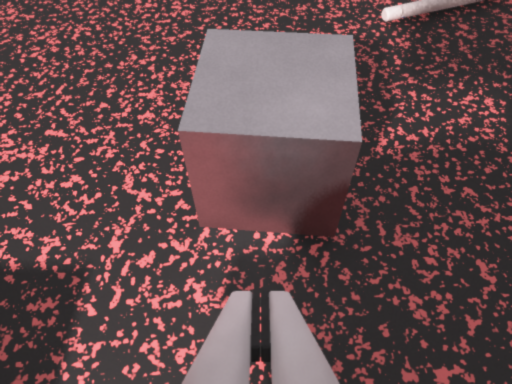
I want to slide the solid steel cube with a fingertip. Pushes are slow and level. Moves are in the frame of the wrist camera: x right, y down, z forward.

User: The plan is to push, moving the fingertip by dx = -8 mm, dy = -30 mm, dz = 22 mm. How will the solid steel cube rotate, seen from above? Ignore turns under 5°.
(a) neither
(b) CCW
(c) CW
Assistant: c

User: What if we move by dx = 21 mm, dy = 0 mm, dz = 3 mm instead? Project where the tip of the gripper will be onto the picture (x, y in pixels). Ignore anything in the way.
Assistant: (325, 293)

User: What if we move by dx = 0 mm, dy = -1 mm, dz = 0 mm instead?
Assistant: (260, 293)
